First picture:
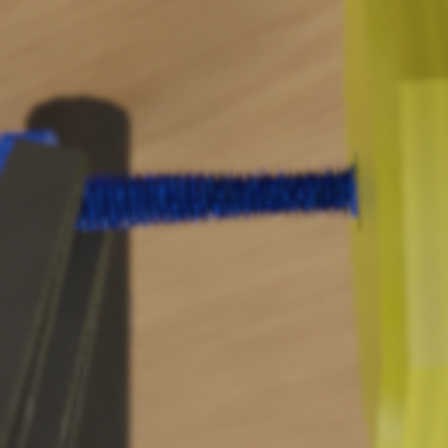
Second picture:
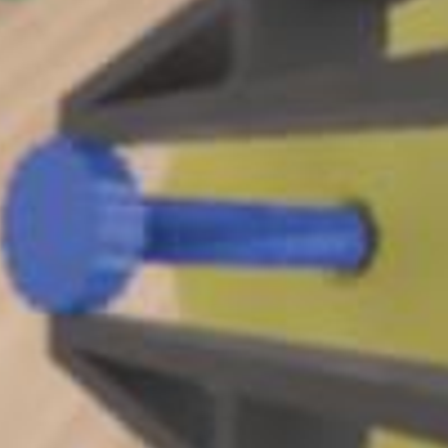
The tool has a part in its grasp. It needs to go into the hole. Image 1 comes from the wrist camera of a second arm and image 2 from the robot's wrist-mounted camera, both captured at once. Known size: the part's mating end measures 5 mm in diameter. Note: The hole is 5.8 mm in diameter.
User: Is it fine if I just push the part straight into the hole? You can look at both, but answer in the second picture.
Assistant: Yes. It's lined up and straight, so push it straight in.
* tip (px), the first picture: (355, 190)
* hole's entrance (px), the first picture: (357, 190)
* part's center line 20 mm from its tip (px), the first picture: (112, 201)
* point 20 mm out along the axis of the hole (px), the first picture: (114, 200)
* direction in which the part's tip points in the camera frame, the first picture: [0.98, -0.04, 0.19]
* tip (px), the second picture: (341, 238)
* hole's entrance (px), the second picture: (343, 238)
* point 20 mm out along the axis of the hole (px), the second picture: (143, 229)
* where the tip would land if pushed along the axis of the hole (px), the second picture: (343, 238)
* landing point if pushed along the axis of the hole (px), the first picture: (357, 190)
